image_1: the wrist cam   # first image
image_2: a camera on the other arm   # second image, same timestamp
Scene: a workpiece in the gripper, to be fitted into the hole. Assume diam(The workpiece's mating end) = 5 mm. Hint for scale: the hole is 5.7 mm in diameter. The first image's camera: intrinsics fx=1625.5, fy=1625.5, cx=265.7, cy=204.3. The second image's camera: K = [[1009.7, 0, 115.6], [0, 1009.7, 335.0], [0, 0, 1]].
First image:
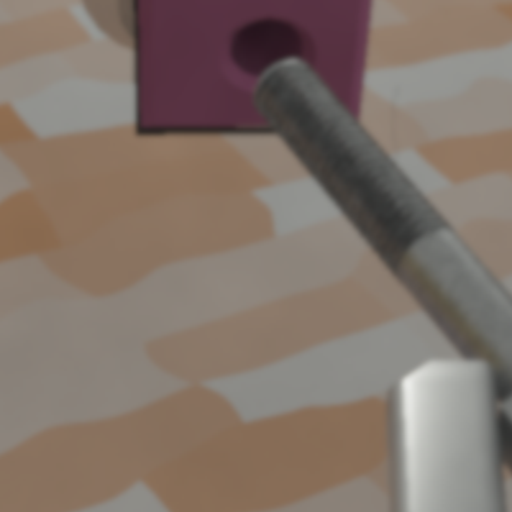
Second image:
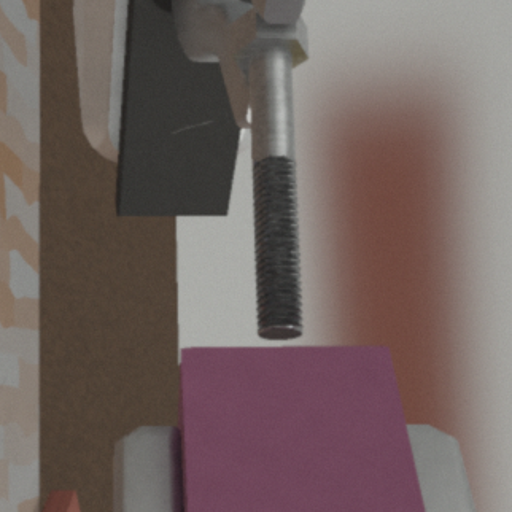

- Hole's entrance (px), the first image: (267, 56)
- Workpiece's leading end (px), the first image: (281, 85)
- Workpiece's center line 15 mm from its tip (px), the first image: (392, 215)
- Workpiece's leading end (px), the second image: (280, 334)
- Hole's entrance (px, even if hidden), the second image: (257, 390)
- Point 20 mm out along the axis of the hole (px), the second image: (242, 251)
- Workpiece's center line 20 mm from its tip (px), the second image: (273, 160)
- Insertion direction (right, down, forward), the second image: [-0.01, 0.75, -0.66]
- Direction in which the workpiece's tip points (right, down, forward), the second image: [-0.01, 0.96, -0.27]
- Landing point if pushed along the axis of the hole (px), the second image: (287, 387)
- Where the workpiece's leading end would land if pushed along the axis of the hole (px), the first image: (275, 25)

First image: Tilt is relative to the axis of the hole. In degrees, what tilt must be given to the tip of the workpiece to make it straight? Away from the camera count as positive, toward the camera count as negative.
+3°

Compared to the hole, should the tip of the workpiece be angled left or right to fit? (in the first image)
Right.

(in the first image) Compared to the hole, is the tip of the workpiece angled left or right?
Left.

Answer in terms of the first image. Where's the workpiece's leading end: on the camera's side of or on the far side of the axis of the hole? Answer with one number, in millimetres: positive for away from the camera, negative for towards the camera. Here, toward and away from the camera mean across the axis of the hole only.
-2.9

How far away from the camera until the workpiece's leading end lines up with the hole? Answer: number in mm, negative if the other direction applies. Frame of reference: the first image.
2.9
